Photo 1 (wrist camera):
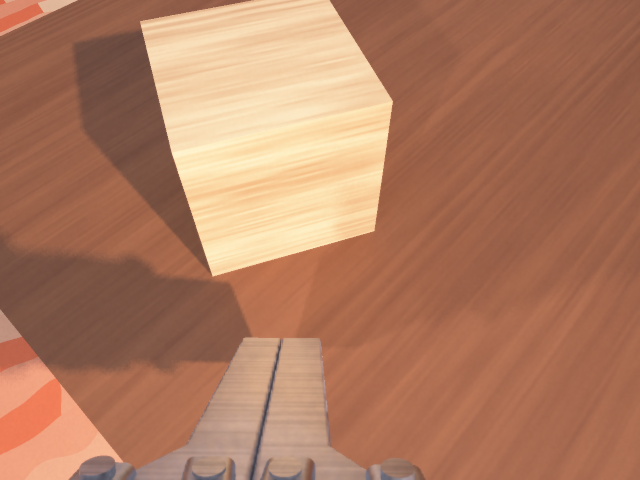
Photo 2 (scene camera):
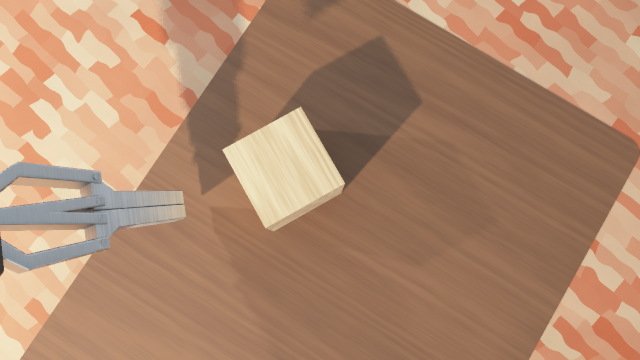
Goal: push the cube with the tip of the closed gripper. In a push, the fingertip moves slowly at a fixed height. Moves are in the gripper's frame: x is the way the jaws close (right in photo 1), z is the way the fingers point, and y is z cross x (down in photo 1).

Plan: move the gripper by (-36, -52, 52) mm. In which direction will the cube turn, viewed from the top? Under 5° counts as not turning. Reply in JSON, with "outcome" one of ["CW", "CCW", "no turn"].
{"outcome": "CW"}
